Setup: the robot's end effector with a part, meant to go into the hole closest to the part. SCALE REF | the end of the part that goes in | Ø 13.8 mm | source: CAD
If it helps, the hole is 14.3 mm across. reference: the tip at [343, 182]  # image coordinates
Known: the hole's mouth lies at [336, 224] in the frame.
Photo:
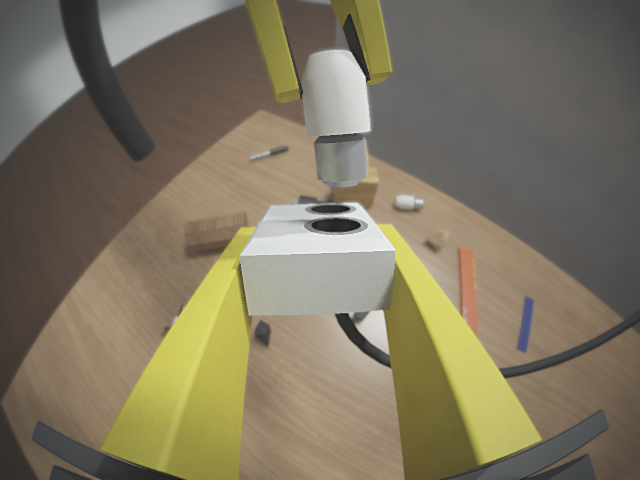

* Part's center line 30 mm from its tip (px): [332, 73]
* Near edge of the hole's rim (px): [335, 232]
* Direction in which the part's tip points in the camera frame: [0.11, 0.90, 0.41]

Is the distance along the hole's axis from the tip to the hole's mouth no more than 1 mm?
No
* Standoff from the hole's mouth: 12.0 mm
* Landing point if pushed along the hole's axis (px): [343, 224]

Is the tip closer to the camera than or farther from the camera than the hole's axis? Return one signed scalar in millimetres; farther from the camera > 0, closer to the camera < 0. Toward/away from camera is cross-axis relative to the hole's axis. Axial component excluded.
0.2

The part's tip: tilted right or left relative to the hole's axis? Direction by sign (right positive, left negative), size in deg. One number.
4

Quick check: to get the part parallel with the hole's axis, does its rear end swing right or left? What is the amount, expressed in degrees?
Right, 4 degrees

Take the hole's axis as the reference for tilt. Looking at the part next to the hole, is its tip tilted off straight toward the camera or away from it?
Its tip is tilted off away from the camera.

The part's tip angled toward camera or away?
away
